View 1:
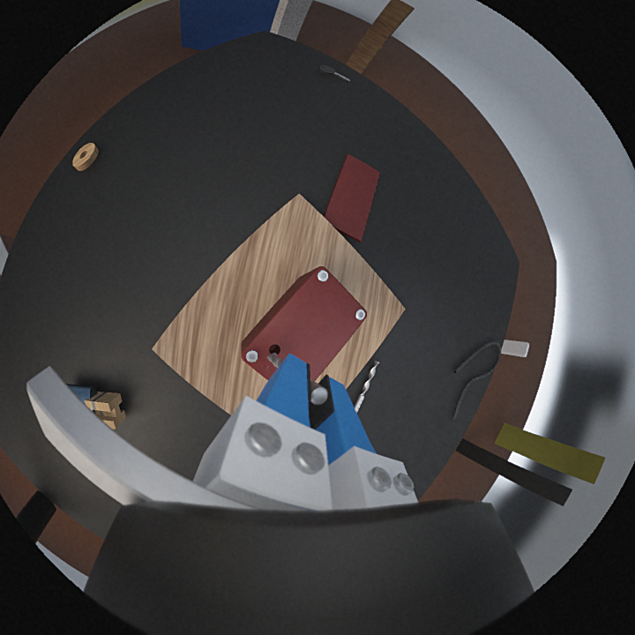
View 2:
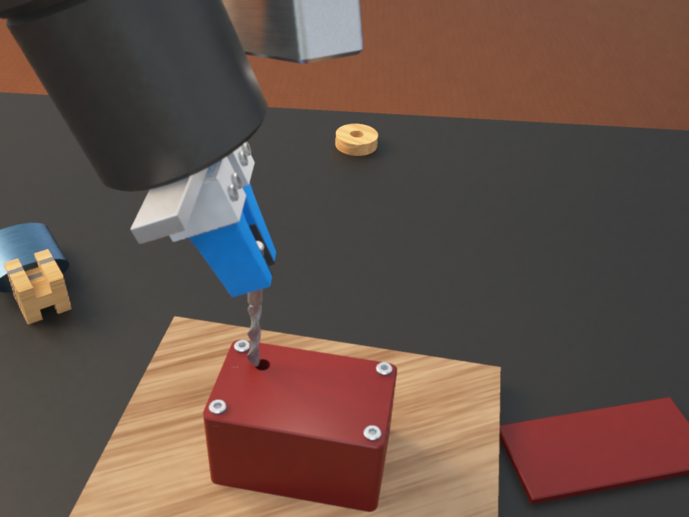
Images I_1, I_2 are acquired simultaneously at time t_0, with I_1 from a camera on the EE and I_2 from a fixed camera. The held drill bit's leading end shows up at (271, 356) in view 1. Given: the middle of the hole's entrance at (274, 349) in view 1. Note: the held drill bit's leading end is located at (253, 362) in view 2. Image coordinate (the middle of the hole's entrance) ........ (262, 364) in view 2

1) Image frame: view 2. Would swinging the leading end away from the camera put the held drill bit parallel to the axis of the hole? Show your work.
If it were straight, the held drill bit would be seen about 43° from end-on
It's seen about 40° from end-on
Its tail end leans 43 - 40 = 3° towards the camera, so its leading end points away from the camera
Answer: no

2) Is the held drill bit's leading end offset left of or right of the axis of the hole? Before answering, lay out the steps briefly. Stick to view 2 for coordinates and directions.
Leading end at (253, 362), hole at (262, 364)
Gap along the axis ≈ 1.4 mm
Pushed straight in, it lands at (253, 364)
Its miss has a component of 9.0 px left
Scale that way ≈ 2.39 px/mm
Offset = 9.0 / 2.39 = 3.8 mm
Answer: left

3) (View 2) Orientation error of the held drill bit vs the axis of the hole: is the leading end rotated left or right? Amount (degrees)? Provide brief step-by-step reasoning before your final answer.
Leading end at (253, 362)
30 mm back along its center line: (254, 312)
If it were straight, that would be at (250, 309)
The difference has a component of 3.8 px right
At about 2.55 px/mm, that's 3.8 / 2.55 = 1.5 mm
Its tail end leans asin(1.5 / 30) = 3° that way, so its leading end points left
Answer: 3 degrees left
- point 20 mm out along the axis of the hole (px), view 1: (280, 357)
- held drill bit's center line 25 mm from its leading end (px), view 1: (283, 366)
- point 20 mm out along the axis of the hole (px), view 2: (261, 330)
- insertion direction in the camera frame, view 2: [-0.04, 0.78, 0.63]
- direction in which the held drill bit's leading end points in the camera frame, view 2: [-0.10, 0.74, 0.67]
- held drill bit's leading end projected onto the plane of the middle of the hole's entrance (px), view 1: (271, 355)
